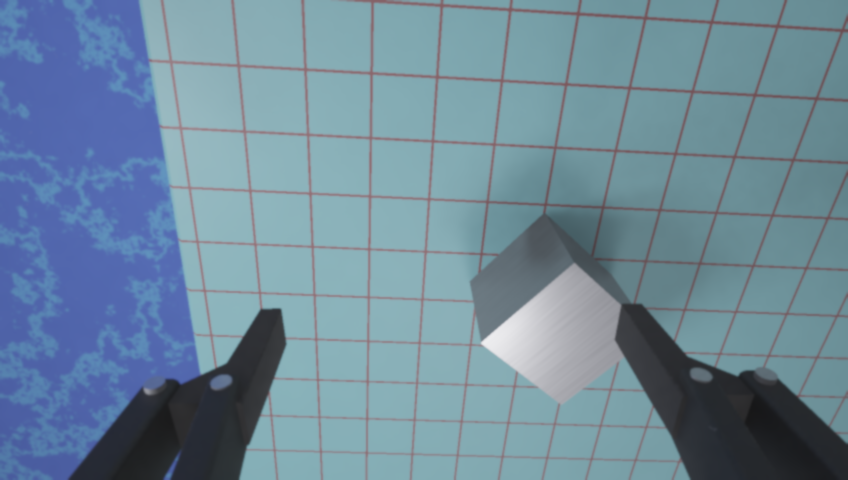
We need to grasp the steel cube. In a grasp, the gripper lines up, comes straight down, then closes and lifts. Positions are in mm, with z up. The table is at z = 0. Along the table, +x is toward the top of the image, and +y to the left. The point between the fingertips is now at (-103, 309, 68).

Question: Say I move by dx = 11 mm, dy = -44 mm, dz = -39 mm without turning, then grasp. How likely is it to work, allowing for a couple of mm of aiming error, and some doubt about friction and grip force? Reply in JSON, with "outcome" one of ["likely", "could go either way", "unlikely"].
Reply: {"outcome": "unlikely"}

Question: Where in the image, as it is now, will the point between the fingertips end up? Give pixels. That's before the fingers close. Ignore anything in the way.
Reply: (568, 234)

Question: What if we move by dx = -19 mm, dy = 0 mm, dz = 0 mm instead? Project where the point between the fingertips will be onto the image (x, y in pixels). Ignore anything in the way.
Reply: (450, 376)

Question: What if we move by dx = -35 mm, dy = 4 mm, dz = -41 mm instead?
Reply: (434, 337)

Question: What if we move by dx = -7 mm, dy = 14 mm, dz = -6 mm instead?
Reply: (405, 333)

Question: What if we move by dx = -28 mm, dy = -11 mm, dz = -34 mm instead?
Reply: (473, 332)

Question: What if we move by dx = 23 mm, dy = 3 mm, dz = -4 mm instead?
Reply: (443, 251)

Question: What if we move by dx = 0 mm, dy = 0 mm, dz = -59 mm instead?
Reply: (442, 238)

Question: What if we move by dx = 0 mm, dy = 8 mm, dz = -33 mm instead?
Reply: (424, 270)

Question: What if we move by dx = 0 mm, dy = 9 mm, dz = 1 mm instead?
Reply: (420, 327)
